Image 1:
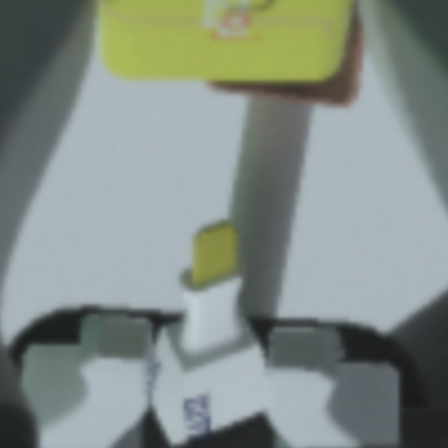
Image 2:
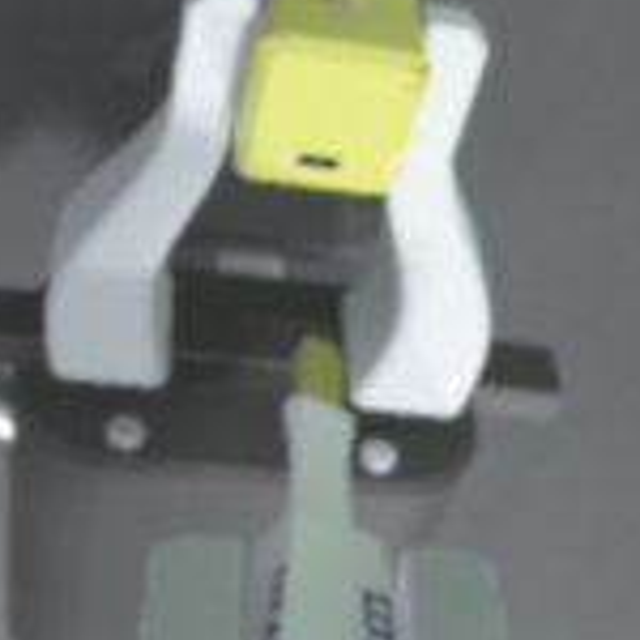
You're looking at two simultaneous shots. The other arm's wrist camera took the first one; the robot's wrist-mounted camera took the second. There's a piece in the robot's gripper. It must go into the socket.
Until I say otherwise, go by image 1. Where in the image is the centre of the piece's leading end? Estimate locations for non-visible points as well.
x=215, y=226
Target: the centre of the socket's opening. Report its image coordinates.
x=223, y=46
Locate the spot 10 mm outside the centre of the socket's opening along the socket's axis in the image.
x=215, y=118
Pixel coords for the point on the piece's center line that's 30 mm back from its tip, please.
x=209, y=364
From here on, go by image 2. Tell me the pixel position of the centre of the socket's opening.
x=318, y=162
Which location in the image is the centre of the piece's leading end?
x=319, y=343
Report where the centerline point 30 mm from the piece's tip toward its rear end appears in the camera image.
x=319, y=611
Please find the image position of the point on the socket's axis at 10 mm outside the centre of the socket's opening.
x=322, y=220
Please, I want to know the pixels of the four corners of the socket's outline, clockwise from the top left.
x=297, y=152, x=342, y=158, x=338, y=171, x=294, y=165
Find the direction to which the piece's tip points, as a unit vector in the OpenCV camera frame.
[-0.01, -0.81, 0.59]
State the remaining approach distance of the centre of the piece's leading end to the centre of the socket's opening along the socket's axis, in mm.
28.2 mm
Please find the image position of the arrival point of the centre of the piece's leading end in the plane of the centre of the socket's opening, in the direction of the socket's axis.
x=308, y=160
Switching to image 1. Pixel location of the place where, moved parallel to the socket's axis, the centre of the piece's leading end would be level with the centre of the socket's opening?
x=237, y=46
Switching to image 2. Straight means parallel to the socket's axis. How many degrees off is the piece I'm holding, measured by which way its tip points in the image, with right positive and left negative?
3°
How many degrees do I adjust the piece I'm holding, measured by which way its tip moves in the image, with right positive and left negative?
-3°
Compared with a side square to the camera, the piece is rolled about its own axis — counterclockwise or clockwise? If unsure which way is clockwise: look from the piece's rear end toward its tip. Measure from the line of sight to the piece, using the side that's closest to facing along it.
clockwise
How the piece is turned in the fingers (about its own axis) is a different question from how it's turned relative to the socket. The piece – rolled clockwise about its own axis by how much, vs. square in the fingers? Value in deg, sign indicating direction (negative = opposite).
27
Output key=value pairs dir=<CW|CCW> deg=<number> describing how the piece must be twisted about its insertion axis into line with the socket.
dir=CCW deg=21
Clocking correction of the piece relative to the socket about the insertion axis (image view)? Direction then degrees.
CCW 21 deg
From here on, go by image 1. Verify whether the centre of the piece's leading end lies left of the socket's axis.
no
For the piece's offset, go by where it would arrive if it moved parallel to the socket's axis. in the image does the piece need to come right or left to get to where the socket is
left
